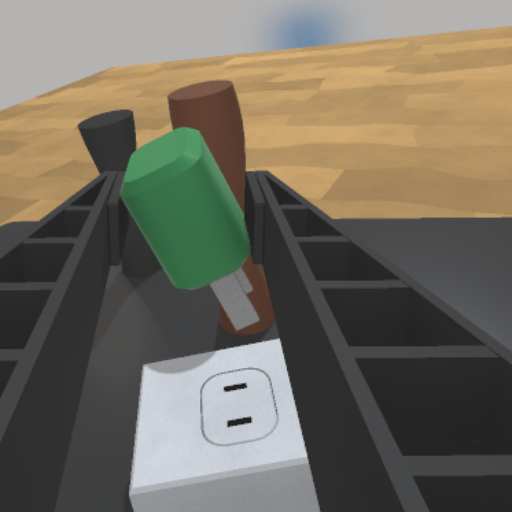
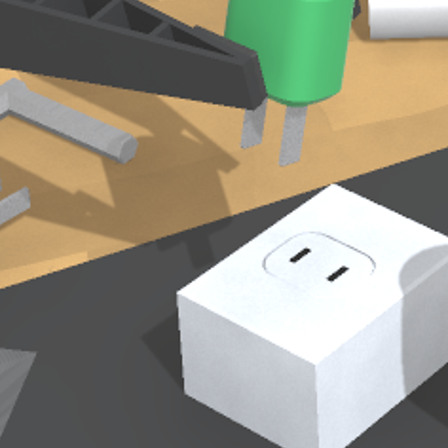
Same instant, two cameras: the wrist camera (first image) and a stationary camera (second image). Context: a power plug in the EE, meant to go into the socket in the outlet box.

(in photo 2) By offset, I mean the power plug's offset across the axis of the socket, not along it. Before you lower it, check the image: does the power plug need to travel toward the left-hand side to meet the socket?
No

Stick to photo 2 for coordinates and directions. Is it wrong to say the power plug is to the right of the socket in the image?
Yes

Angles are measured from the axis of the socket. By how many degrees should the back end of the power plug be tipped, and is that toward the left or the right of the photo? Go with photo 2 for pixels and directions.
10°, toward the left.

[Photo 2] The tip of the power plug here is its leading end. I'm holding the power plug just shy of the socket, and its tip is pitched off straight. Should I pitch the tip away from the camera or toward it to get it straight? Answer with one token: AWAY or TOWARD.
AWAY

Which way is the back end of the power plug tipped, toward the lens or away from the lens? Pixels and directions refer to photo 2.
Away from the lens

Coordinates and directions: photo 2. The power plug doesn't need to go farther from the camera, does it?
Yes, it does.

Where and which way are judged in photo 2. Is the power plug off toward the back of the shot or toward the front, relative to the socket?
Toward the front

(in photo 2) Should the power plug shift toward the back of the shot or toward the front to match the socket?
Toward the back
